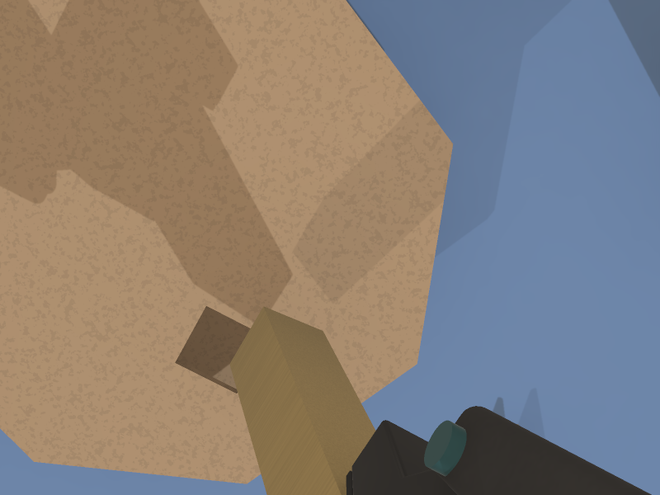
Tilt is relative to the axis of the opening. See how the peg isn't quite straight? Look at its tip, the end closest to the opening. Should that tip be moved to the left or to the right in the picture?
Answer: Right
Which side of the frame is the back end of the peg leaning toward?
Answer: Right
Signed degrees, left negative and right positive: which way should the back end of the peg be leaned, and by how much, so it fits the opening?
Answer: -16.5°
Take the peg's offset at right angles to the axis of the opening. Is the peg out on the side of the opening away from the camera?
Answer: No
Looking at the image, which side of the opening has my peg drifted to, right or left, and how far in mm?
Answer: Right, 10 mm
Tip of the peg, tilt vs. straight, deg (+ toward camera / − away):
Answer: 2.8°
